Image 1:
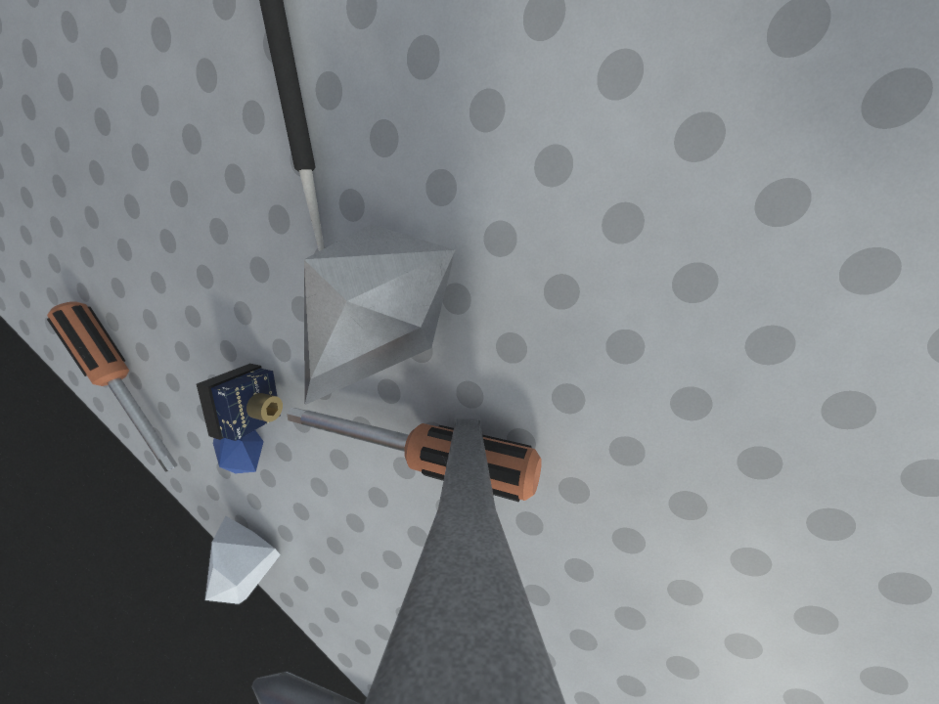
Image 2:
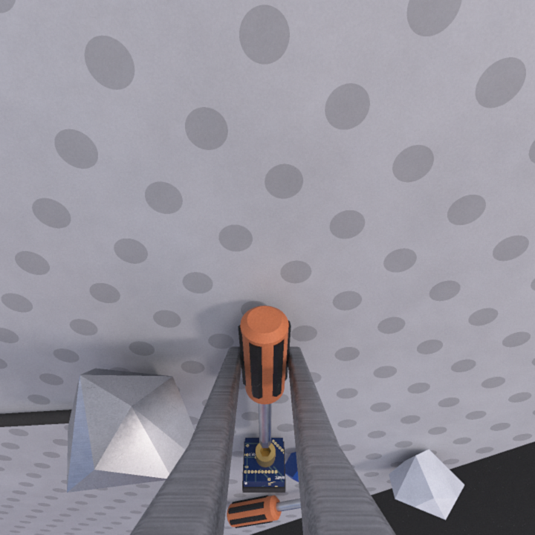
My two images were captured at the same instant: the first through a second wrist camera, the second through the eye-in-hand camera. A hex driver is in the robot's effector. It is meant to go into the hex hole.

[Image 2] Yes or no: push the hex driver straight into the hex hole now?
Yes. It's lined up and straight, so push it straight in.
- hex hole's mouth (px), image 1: (272, 409)
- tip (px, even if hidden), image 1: (291, 414)
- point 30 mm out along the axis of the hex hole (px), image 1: (316, 420)
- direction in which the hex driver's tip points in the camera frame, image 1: [-0.92, -0.14, 0.35]
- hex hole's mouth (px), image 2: (265, 451)
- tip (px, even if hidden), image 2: (265, 443)
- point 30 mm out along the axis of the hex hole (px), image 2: (265, 432)
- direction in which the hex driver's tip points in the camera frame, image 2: [0.00, 0.74, 0.67]
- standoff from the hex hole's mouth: 13.8 mm
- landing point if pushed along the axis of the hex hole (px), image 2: (265, 451)
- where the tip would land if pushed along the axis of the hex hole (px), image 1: (272, 409)
